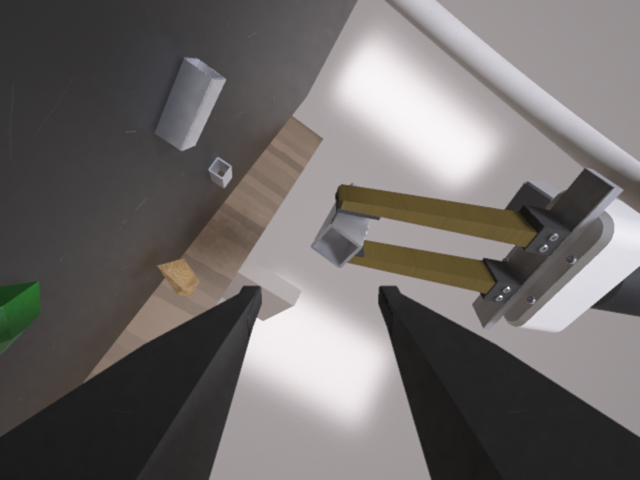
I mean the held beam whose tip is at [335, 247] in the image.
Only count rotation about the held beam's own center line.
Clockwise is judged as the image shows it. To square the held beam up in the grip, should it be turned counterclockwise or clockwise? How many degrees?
counterclockwise, 19.9°
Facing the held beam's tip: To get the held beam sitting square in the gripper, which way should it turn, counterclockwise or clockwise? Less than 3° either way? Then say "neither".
counterclockwise
